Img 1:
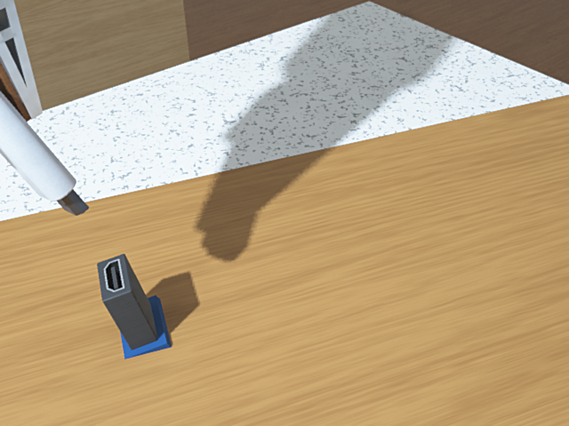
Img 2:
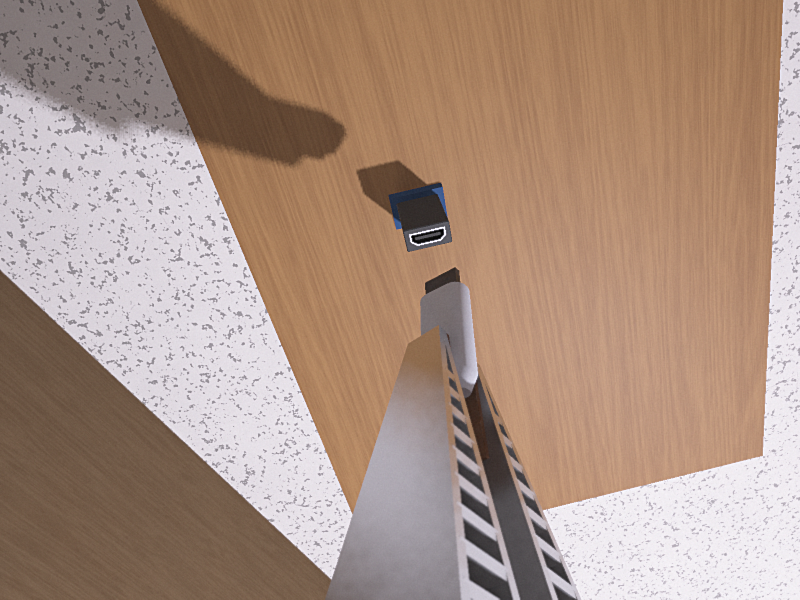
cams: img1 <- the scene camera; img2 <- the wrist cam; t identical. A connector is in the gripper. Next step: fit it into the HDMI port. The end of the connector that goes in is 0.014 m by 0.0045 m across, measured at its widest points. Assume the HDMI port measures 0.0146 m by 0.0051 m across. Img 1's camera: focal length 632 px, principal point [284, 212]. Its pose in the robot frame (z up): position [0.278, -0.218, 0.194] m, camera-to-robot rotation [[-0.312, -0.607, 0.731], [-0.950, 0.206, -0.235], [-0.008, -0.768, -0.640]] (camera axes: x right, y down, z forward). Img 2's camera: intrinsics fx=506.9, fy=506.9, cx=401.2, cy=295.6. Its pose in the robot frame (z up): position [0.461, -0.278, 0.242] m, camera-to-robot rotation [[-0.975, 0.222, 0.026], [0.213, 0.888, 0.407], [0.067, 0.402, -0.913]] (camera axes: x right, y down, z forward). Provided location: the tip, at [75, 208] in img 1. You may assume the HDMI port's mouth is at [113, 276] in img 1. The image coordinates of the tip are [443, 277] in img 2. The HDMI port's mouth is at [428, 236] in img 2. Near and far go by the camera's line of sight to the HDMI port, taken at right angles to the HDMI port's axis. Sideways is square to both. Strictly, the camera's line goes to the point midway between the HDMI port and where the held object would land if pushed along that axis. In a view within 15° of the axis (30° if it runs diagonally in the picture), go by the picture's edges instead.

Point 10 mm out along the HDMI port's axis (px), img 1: [103, 257]
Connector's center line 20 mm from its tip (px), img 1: [34, 162]
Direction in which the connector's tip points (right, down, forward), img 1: [0.44, 0.70, 0.55]
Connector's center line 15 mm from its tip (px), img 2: [445, 308]
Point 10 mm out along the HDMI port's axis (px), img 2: [431, 247]
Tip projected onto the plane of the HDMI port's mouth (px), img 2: [429, 236]
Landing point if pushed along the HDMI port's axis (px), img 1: [113, 277]

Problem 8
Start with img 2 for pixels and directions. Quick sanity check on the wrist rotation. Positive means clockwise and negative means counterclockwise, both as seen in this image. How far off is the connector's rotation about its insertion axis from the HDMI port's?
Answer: -28°

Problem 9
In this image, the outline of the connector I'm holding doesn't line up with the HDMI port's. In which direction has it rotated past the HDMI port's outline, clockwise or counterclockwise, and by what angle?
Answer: Counterclockwise, 28°.

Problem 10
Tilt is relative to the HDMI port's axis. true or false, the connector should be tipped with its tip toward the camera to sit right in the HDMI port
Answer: false

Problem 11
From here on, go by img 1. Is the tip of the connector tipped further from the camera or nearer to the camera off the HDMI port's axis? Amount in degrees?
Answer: 12° nearer

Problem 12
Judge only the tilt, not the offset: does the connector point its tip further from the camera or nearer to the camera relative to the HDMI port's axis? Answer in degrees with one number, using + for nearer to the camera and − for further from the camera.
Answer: 12

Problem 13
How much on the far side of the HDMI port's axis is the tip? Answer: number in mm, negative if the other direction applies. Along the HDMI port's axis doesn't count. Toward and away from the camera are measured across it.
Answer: -0.7

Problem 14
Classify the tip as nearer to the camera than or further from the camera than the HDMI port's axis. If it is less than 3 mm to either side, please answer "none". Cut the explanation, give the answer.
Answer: none
